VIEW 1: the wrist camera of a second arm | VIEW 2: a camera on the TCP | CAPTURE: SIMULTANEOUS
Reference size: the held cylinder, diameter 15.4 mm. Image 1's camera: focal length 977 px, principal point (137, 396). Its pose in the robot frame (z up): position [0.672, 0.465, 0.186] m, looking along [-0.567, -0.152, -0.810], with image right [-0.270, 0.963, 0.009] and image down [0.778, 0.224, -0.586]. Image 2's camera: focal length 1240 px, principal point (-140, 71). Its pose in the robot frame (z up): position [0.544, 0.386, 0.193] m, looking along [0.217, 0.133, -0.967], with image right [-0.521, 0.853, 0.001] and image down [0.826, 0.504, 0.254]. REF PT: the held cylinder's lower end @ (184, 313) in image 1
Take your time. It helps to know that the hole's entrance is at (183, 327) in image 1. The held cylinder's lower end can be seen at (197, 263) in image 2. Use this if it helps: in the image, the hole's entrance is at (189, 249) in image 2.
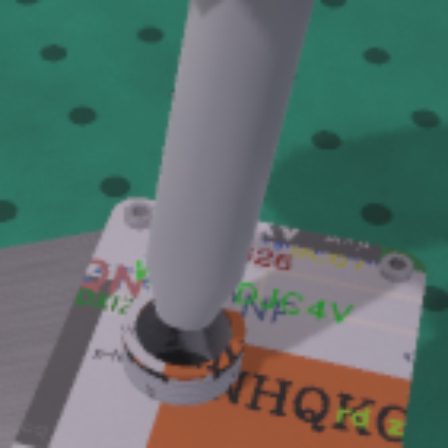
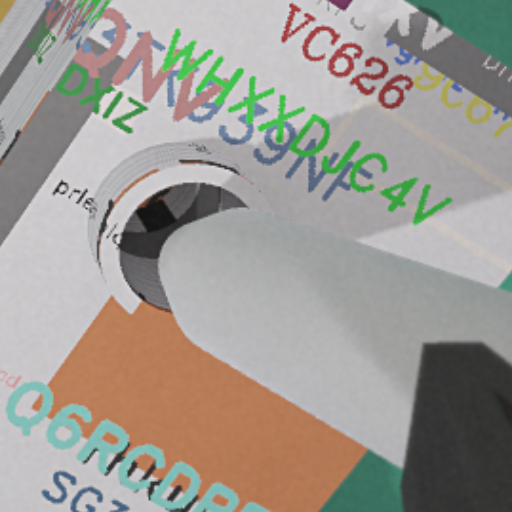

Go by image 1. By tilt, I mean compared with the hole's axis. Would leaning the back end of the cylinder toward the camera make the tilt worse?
No
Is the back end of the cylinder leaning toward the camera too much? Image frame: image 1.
No
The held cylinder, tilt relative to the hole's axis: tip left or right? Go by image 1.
Left
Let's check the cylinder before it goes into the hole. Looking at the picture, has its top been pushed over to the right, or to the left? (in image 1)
Right
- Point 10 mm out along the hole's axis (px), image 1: (186, 285)
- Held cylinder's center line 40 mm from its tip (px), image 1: (236, 68)
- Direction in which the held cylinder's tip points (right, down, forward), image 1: [-0.14, 0.76, 0.64]
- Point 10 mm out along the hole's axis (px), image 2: (214, 287)
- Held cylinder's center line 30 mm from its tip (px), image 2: (359, 337)
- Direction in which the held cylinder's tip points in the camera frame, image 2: [-0.19, -0.06, 0.98]
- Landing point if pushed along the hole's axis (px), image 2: (188, 250)
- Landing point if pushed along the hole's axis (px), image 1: (183, 328)
